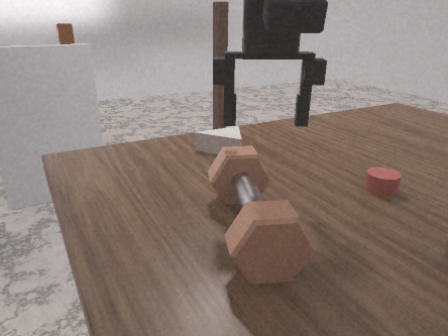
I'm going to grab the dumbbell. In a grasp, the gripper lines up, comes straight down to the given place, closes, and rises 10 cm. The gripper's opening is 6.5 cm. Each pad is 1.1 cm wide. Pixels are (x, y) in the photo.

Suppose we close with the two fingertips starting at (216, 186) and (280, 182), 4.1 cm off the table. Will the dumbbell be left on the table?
Yes.
